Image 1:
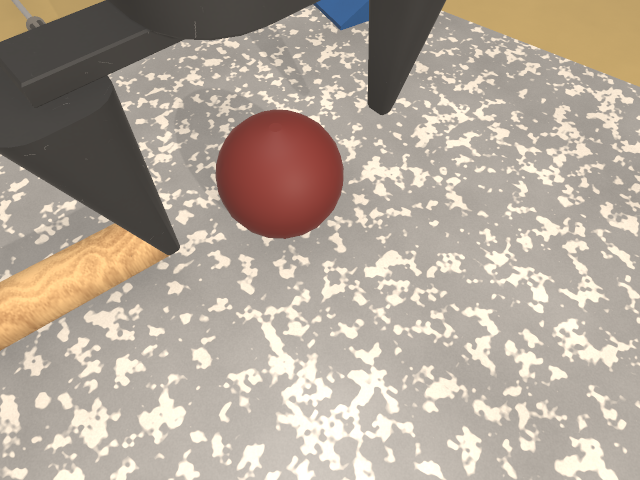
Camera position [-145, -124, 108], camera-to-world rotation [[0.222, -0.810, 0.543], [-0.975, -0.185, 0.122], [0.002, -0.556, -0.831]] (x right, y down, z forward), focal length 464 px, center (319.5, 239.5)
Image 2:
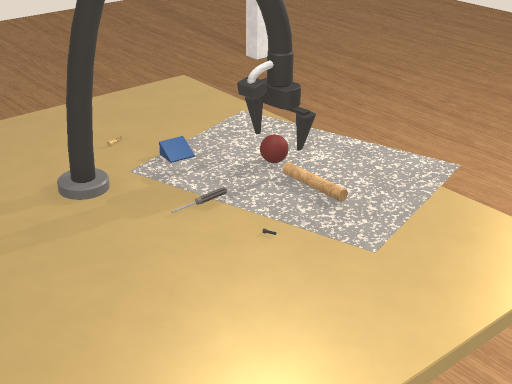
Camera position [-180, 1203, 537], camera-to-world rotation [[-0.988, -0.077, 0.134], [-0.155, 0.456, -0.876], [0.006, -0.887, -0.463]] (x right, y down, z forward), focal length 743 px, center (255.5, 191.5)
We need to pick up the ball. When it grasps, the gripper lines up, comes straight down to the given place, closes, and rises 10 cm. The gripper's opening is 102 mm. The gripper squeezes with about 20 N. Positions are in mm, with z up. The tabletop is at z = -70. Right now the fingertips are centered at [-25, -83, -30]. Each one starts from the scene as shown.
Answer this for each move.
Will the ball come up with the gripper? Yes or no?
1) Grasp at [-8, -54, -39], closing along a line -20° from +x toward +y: No
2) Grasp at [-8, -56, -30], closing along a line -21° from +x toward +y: No
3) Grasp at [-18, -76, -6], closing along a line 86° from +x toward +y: No
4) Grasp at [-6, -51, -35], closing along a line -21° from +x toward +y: No
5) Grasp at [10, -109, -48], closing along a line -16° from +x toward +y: No
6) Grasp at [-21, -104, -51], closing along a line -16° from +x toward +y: No
